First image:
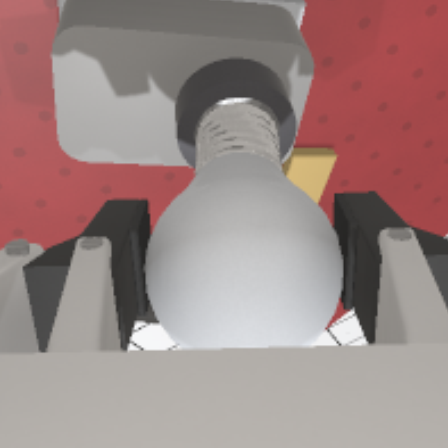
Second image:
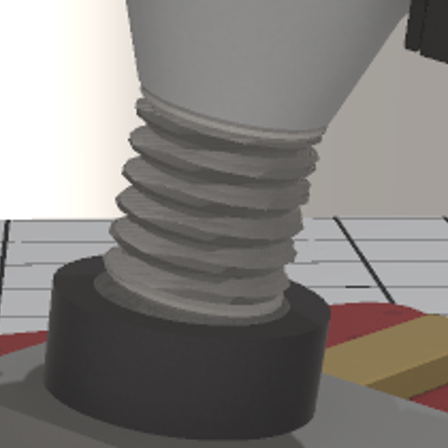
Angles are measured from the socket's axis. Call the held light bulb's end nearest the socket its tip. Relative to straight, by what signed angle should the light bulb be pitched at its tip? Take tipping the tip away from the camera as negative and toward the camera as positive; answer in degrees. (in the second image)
+2°

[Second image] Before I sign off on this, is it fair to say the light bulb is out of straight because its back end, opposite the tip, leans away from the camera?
No

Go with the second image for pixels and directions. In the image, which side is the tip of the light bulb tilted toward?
Left

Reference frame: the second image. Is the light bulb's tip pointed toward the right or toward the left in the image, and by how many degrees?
Toward the left, 5°

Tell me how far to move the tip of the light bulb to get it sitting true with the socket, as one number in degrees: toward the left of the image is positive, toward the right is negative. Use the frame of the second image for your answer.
-5°
